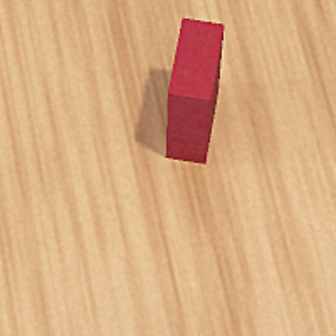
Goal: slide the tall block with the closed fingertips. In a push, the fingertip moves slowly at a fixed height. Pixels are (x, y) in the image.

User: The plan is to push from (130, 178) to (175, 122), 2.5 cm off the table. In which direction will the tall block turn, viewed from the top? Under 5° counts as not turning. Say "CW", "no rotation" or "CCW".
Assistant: no rotation

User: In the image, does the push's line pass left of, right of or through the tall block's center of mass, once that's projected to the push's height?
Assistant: Through it

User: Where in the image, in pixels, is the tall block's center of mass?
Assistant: (194, 92)

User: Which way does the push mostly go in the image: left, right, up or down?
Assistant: up
